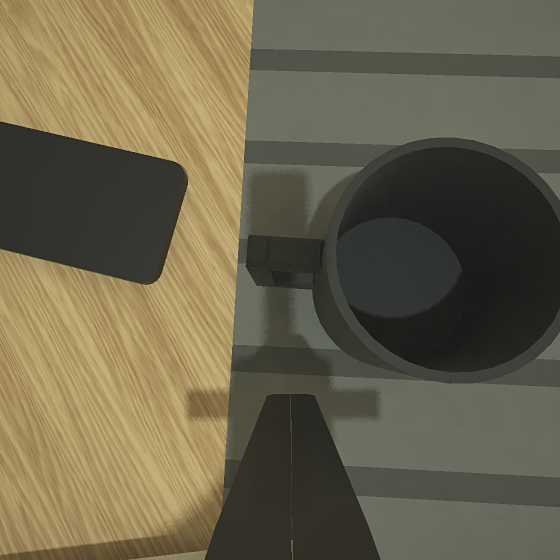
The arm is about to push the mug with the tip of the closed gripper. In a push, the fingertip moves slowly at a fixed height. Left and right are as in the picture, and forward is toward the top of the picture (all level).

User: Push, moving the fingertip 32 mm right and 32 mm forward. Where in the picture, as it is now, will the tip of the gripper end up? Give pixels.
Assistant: [382, 303]

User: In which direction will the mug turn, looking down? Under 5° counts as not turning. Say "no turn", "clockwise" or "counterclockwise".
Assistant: no turn
